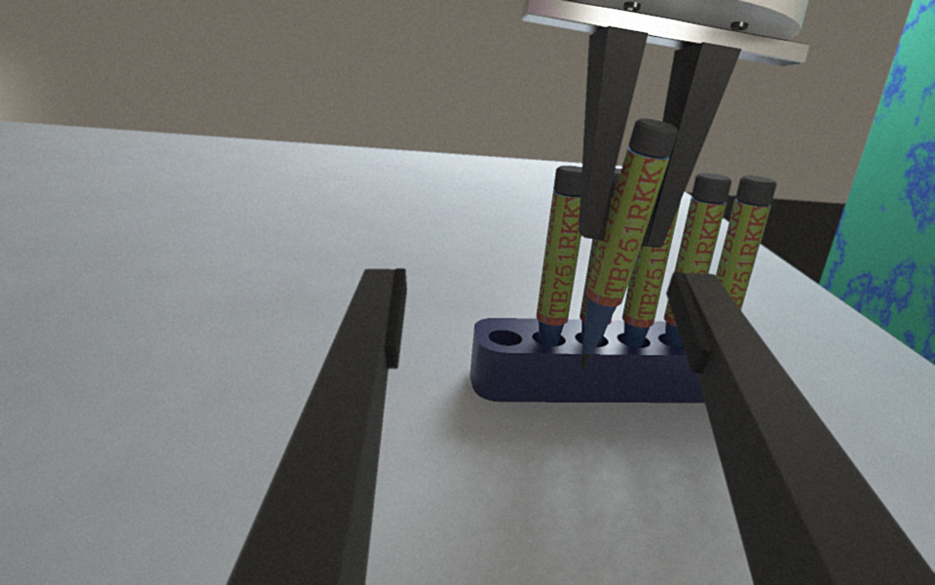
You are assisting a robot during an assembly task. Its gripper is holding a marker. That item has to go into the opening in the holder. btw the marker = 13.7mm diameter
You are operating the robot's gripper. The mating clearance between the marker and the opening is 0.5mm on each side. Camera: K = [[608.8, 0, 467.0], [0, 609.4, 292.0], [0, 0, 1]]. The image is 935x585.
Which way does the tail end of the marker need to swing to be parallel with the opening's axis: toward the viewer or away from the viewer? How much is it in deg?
4° away

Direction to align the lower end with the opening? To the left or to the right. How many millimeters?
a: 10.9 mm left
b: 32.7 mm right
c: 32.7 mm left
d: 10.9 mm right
c

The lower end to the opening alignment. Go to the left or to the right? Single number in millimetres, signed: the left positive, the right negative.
32.7

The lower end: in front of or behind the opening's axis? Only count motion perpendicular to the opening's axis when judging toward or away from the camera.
In front

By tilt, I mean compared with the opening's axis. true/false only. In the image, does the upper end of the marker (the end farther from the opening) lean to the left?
false
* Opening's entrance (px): (505, 337)
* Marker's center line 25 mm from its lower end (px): (598, 314)
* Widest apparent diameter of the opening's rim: 34 px
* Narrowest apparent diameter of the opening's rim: 16 px
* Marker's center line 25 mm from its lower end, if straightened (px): (592, 310)
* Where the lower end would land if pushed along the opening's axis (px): (581, 370)
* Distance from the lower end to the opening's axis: 37.4 mm
